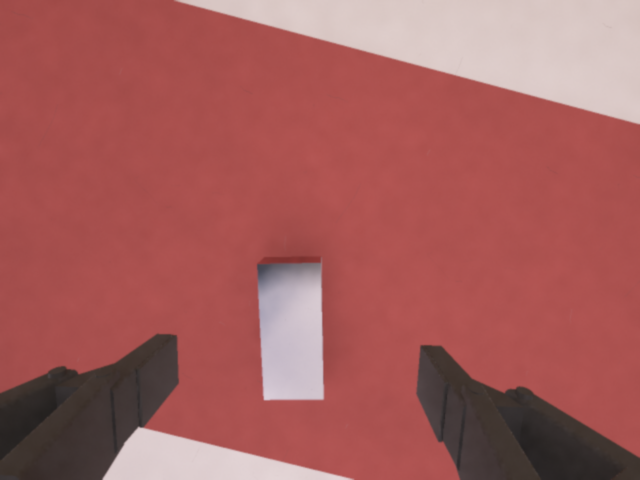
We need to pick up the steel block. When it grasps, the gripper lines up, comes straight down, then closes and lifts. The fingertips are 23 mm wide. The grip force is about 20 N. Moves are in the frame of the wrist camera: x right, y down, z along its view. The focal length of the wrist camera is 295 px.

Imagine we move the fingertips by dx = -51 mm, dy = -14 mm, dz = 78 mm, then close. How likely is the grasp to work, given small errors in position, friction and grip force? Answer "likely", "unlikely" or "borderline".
unlikely

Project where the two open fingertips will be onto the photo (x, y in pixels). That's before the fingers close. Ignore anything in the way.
(159, 294) and (307, 300)
